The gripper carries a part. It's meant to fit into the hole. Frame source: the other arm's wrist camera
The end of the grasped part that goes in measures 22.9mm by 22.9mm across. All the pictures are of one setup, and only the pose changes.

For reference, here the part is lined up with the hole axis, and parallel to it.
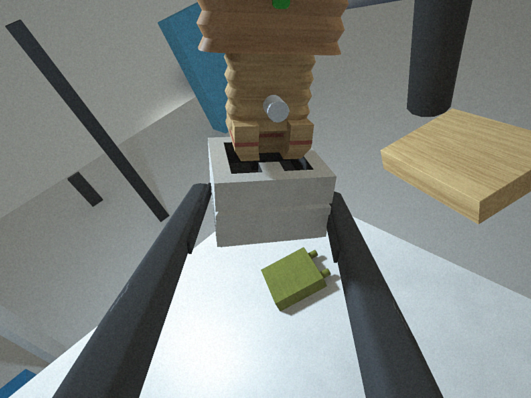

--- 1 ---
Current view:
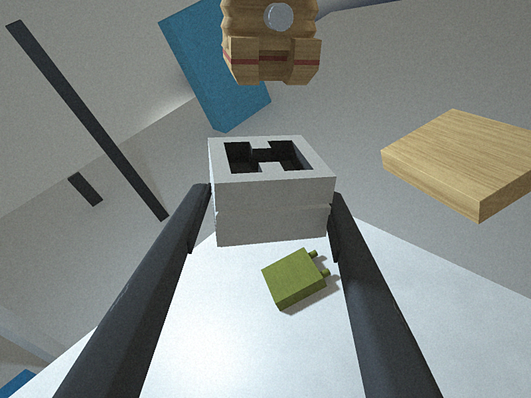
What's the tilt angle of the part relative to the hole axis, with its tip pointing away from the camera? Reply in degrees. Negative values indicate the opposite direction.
0.1

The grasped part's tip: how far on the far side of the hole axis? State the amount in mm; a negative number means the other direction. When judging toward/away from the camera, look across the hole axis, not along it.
-0.2

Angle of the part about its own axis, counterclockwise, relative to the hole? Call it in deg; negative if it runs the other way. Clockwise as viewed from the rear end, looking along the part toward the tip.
0.0
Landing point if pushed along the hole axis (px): (263, 155)
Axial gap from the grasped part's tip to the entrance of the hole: 24.2 mm

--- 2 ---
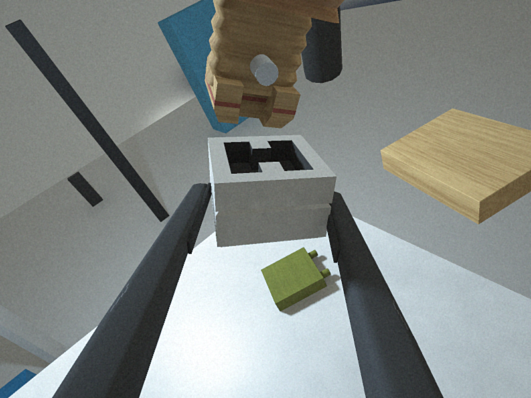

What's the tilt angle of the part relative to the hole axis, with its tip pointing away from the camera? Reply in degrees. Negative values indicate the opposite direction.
5.2

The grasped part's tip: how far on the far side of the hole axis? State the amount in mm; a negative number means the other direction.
0.0

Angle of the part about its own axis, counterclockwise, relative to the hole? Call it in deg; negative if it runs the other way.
3.8
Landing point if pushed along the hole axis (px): (244, 154)
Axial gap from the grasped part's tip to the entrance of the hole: 14.1 mm

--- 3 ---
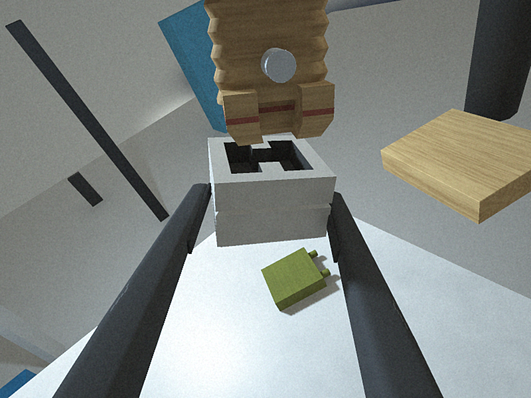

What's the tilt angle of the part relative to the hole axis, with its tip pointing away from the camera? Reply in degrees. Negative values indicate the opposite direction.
-1.7

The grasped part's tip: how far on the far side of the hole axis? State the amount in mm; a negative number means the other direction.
-21.4

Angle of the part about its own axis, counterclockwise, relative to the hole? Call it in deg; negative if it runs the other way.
-2.5
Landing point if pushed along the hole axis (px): (269, 185)
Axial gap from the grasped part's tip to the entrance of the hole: 16.0 mm

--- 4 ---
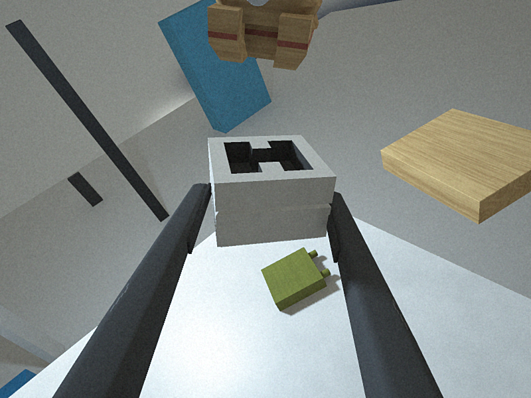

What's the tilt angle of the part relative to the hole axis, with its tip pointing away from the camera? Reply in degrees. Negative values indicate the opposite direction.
9.1

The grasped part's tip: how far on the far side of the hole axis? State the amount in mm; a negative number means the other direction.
-6.3

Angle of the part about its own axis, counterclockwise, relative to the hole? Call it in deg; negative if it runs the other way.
-22.0
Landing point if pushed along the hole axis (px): (260, 162)
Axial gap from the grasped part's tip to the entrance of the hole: 31.3 mm

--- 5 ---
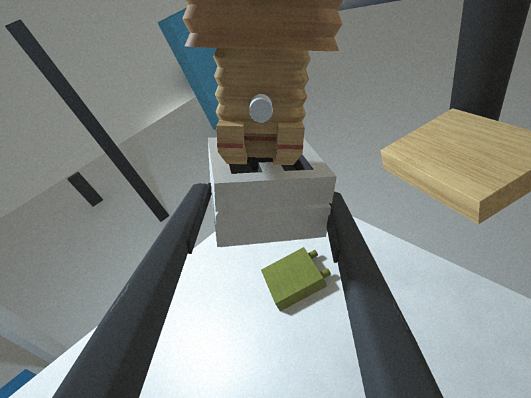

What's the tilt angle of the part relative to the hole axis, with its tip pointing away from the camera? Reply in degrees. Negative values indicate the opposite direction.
-3.0

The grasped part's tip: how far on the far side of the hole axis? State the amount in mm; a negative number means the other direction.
-7.0

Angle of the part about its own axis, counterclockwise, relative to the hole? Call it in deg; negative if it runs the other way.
-11.1
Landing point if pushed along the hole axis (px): (259, 163)
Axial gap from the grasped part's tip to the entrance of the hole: 3.5 mm

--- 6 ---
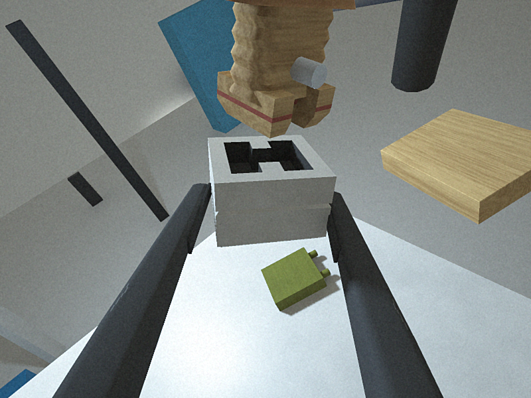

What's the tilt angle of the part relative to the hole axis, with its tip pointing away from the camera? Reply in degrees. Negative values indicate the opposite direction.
5.0

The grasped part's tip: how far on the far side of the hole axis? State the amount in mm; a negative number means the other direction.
-6.4

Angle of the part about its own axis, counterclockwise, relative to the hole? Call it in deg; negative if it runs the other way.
30.4
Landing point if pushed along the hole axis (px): (269, 163)
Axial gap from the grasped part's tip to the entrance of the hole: 14.1 mm

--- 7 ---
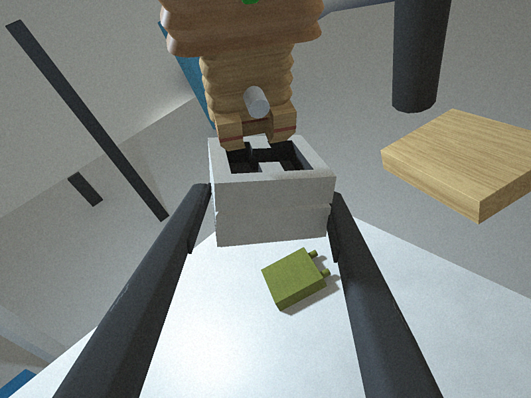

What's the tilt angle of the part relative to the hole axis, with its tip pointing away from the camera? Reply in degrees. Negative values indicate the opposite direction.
17.8

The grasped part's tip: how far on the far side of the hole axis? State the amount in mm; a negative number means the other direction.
3.3

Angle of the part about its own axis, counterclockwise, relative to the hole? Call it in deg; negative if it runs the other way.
3.2
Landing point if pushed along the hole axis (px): (250, 150)
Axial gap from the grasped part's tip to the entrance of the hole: 7.8 mm
